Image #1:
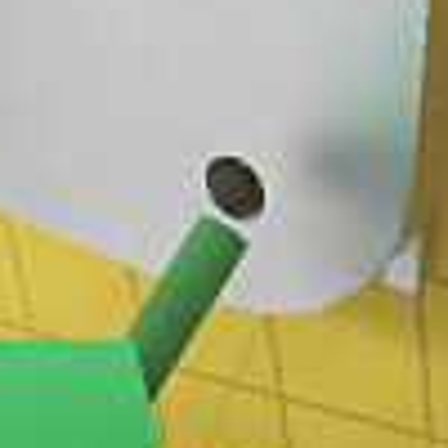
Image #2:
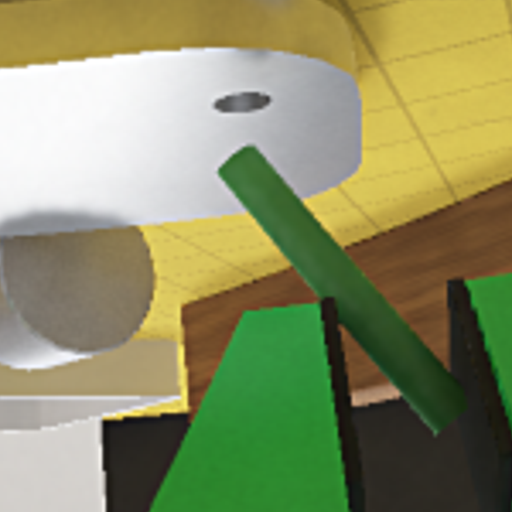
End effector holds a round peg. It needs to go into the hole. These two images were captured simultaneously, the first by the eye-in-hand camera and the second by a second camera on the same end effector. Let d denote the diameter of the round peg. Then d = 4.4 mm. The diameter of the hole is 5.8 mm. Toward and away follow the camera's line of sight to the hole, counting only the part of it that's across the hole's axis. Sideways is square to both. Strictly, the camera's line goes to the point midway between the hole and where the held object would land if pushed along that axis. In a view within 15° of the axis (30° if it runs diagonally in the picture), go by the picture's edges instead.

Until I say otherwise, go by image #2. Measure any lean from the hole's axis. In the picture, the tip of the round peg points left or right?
left
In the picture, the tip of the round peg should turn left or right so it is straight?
right
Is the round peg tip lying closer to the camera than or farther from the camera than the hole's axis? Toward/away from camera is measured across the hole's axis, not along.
Closer
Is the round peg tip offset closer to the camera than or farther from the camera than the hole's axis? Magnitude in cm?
Closer, 0.4 cm
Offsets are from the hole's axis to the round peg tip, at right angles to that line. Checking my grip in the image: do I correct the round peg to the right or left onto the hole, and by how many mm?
Right, 1 mm
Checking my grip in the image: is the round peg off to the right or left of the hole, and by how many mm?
Left, 1 mm
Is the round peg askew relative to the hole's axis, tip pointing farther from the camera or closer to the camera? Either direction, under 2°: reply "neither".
Farther
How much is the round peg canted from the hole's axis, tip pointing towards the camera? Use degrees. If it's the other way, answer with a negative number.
-3
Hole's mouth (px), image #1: (235, 189)
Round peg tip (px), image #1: (223, 232)
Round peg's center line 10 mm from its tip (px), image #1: (153, 344)
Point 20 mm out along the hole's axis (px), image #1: (70, 306)
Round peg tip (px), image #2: (236, 160)
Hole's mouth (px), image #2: (242, 103)
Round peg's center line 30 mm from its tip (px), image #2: (448, 409)
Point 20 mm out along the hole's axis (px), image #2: (263, 303)
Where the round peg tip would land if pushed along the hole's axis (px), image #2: (229, 91)
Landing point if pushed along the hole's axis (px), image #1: (274, 194)
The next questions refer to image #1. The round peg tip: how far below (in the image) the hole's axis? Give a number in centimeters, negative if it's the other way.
+0.2
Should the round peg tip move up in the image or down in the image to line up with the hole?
Up
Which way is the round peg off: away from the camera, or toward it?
toward
